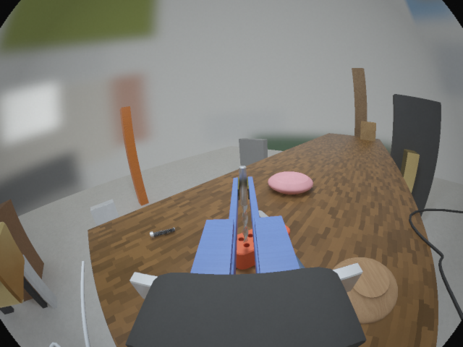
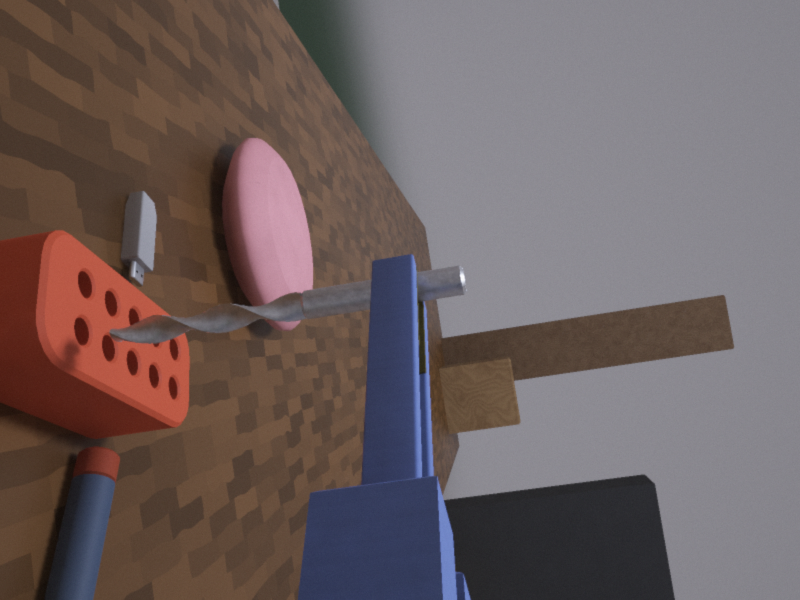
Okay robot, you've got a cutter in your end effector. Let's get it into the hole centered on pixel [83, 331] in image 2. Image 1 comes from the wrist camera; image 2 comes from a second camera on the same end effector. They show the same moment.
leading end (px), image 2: (116, 335)
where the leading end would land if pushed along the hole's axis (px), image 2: (74, 342)
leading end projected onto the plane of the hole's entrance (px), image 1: (245, 248)
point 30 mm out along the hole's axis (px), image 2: (194, 312)
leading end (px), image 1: (245, 241)
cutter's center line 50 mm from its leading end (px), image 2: (310, 304)

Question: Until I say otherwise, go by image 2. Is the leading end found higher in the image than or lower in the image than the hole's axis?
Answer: lower
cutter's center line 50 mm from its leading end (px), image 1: (244, 203)
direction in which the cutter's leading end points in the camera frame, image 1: [0.07, 0.95, 0.31]
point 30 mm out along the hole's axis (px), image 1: (245, 225)

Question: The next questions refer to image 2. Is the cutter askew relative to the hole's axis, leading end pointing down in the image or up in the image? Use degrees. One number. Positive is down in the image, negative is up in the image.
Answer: 0

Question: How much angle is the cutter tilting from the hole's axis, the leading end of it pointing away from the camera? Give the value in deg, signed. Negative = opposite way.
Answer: -1

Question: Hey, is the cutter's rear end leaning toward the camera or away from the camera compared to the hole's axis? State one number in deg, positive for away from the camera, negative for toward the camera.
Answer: +1

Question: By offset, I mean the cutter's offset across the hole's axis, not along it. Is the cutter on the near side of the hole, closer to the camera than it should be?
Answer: Yes

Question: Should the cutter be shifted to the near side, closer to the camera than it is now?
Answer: No
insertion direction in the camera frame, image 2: [-0.98, 0.16, 0.12]
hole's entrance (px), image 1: (246, 244)

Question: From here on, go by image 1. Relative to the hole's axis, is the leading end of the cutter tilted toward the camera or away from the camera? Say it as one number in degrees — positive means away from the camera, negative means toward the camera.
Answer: -1

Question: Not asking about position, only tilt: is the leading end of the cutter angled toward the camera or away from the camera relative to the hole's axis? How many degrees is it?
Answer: toward, 1°
